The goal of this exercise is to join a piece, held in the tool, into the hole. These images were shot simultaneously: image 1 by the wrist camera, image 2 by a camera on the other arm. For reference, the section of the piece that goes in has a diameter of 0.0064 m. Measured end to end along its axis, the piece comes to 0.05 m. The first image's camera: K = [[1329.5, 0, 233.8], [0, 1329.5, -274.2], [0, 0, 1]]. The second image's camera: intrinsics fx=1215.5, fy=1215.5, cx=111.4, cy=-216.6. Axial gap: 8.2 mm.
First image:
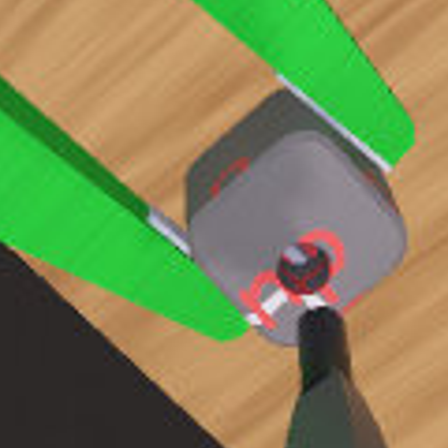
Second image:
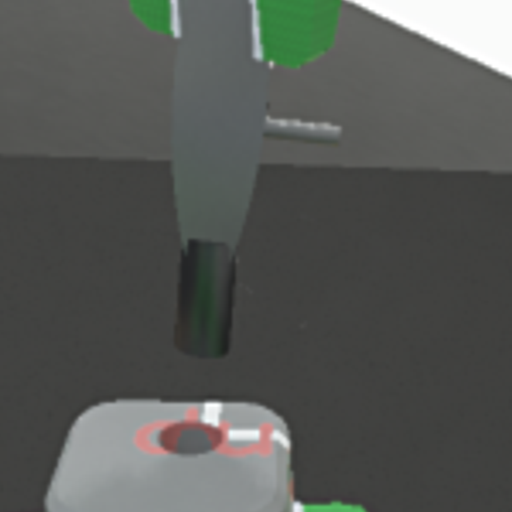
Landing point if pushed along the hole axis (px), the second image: [206, 420]
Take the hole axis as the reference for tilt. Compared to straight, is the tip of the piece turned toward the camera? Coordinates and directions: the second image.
Yes
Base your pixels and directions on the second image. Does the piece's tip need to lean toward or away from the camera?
It needs to lean away from the camera.
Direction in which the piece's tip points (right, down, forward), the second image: [-0.09, 0.99, -0.09]
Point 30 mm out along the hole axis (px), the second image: [172, 166]
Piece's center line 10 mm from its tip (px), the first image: [327, 381]
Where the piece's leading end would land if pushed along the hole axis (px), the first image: [313, 295]
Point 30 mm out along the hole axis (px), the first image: [332, 394]
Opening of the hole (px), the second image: [190, 437]
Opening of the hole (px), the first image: [304, 269]
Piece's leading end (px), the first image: [320, 326]
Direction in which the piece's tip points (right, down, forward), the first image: [-0.01, -0.23, 0.97]
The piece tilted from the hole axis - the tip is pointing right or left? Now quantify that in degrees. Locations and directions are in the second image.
9° left
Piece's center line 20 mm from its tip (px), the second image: [215, 168]
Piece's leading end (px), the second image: [201, 348]
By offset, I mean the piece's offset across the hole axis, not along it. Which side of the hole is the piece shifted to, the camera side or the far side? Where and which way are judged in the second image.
The far side, 3.4 mm.
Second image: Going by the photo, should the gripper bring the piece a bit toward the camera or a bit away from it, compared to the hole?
A bit toward the camera, 3.4 mm.
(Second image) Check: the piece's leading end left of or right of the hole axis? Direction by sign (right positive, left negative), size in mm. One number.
+1.9
